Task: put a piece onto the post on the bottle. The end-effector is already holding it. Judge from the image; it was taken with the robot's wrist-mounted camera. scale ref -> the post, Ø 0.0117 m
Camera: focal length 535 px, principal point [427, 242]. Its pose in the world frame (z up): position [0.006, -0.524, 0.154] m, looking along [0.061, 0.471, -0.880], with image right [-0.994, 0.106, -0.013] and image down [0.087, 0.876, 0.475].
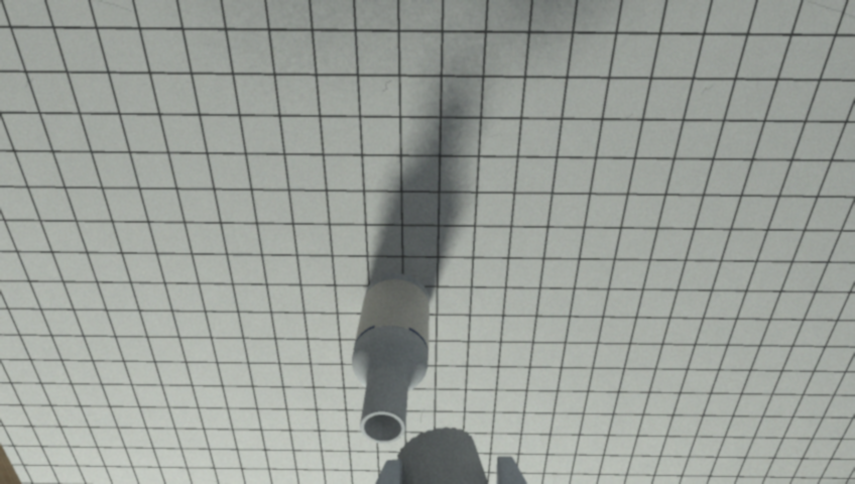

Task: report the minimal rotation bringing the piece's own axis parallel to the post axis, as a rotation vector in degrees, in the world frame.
[8, 13, 0]

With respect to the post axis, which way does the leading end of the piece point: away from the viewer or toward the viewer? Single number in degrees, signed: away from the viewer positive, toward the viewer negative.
-5

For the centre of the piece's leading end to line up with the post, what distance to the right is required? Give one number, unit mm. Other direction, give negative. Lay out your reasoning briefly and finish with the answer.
Leading end at [435, 453], post at [382, 428]
Gap along the axis ≈ 12.3 mm
Pushed straight on, it lands at [435, 412]
Its miss has a component of 52.1 px to the right
Scale that way ≈ 3.97 px/mm
Offset = 52.1 / 3.97 = 13.1 mm
Answer: -13.1

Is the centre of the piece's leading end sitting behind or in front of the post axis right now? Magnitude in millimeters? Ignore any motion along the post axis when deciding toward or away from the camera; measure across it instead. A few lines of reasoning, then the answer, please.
Leading end at [435, 453], post at [382, 428]
Gap along the axis ≈ 12.3 mm
Pushed straight on, it lands at [435, 412]
Its miss has a component of 18.3 px toward the viewer
Scale that way ≈ 2.86 px/mm
Offset = 18.3 / 2.86 = 6.4 mm
Answer: 6.4 mm in front

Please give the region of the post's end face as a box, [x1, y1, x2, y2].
[359, 411, 405, 444]

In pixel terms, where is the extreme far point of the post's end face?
[382, 444]

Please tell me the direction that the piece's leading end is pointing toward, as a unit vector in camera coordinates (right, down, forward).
[-0.22, -0.55, 0.80]

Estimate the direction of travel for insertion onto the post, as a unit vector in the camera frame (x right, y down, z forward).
[0.01, -0.47, 0.88]

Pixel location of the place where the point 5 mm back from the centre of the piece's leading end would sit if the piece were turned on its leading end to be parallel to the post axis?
[435, 471]
